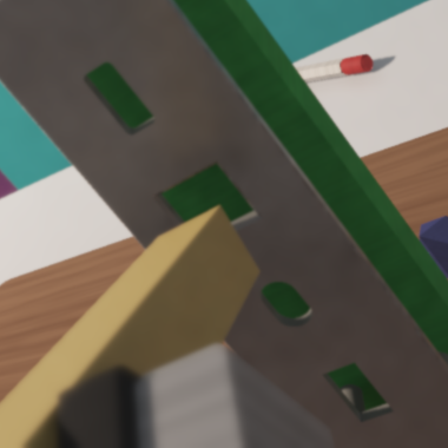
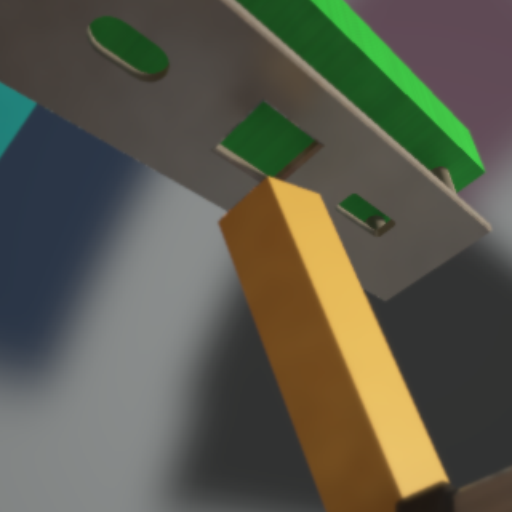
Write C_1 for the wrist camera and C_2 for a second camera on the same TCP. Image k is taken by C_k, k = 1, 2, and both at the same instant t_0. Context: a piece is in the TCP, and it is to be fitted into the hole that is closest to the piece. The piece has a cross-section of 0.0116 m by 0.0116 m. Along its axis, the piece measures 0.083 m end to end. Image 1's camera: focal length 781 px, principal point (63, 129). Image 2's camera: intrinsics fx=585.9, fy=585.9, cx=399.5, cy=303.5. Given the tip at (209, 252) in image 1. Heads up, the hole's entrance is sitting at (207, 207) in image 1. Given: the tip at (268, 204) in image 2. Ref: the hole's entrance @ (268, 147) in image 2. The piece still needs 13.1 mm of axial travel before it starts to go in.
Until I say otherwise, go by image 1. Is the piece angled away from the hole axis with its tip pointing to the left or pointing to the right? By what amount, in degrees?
right, 13°

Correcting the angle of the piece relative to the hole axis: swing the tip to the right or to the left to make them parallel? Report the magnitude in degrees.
left, 13°

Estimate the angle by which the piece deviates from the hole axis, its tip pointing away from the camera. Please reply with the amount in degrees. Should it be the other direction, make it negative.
16

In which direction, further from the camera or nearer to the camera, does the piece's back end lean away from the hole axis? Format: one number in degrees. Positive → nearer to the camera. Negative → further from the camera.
16

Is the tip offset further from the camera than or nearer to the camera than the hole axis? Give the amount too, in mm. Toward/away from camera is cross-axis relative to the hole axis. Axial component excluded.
nearer, 0.5 mm

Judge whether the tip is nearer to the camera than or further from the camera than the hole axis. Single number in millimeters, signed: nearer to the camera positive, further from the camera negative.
0.5

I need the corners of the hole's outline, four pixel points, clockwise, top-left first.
(157, 197), (216, 165), (257, 216), (197, 246)

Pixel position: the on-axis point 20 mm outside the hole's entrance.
(201, 283)

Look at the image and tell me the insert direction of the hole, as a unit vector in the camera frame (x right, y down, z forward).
[0.20, -0.48, 0.85]

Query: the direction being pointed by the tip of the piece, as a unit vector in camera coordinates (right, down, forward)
[0.41, -0.20, 0.89]

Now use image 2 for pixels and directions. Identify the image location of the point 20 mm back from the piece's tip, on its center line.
(314, 315)

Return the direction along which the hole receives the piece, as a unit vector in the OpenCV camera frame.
[-0.18, -0.79, 0.58]

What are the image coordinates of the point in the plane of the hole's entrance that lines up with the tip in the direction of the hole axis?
(264, 151)

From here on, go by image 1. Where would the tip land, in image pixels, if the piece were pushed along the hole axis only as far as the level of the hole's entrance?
(211, 204)
